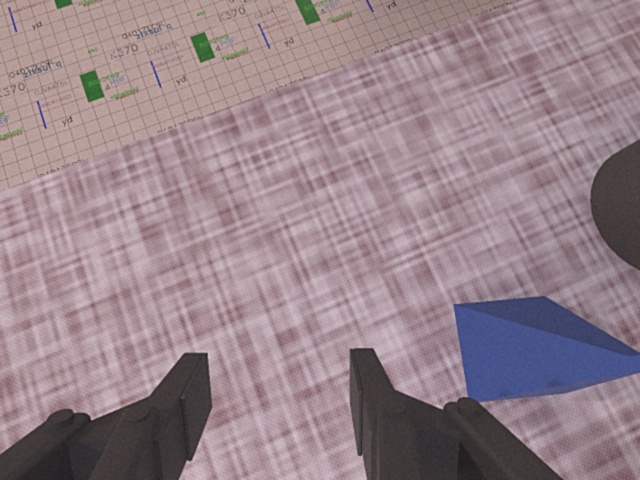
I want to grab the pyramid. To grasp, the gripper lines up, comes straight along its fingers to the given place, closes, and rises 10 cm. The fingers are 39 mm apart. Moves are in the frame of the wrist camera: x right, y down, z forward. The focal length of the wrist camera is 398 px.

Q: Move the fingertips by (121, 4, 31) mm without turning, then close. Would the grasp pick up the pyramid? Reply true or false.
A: true
